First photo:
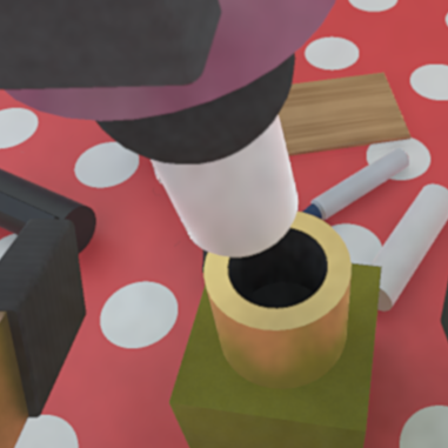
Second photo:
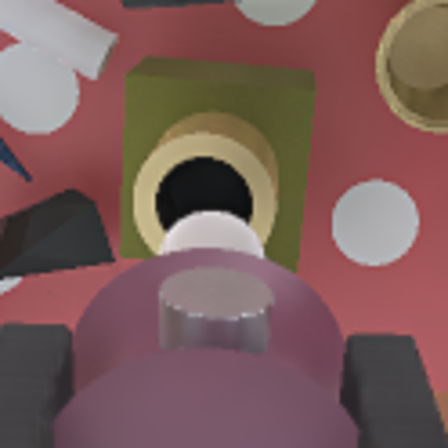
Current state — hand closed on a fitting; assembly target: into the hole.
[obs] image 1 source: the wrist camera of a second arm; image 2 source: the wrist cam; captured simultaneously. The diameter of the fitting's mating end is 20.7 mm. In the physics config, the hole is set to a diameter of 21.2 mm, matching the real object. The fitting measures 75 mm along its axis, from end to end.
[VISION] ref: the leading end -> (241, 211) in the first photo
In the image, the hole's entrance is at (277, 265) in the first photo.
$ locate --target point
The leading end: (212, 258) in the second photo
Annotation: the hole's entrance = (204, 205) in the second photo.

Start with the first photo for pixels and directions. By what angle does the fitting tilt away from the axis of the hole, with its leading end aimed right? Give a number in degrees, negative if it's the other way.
7
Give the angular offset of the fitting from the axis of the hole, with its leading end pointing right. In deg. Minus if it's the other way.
7
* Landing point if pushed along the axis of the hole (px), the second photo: (220, 228)
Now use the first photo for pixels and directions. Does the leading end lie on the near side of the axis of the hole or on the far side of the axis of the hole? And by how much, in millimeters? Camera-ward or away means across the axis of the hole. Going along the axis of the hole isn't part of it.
2 mm to the near side
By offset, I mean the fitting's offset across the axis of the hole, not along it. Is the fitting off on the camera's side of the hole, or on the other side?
the camera's side
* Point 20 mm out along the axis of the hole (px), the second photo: (194, 231)
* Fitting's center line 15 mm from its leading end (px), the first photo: (221, 155)
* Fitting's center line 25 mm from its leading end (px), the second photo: (210, 317)
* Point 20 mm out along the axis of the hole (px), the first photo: (272, 202)
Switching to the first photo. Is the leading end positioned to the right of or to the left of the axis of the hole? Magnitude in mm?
6 mm left
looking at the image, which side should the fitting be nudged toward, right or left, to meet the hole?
right
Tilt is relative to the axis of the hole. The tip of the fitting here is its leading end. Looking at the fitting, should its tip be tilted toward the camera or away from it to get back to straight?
toward
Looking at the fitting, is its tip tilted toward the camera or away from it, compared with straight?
away
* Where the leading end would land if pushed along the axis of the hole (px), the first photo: (251, 277)
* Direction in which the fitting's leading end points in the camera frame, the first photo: [0.14, 0.57, 0.81]
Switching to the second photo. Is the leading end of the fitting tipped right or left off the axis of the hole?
Left
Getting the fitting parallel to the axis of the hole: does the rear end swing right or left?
Left
